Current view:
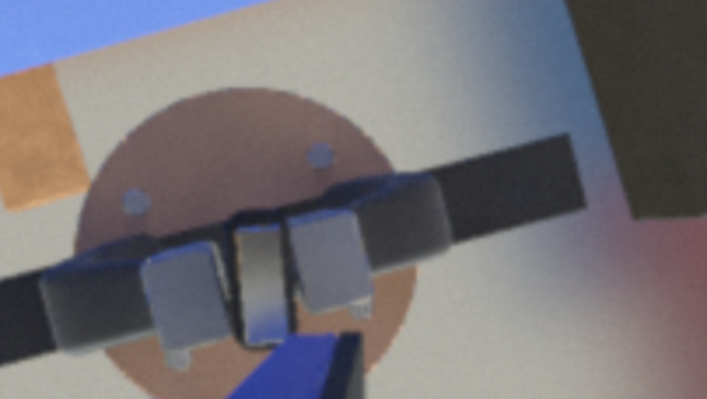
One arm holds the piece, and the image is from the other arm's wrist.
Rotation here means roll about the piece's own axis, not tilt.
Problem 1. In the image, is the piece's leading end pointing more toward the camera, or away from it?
Toward
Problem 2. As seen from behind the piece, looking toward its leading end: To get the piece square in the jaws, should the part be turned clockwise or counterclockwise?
Clockwise
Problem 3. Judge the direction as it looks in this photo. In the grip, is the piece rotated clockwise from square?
Yes
